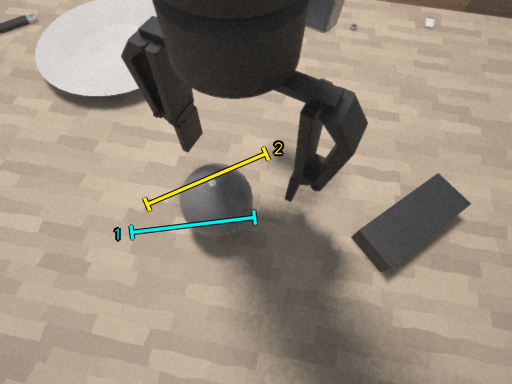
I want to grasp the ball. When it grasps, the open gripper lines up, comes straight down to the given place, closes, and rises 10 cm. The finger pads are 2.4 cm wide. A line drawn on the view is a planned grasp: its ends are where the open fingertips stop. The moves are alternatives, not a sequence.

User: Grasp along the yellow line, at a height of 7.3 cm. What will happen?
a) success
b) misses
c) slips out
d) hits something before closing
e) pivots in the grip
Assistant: b

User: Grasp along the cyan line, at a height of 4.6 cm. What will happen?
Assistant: It slips out as the fingers close.
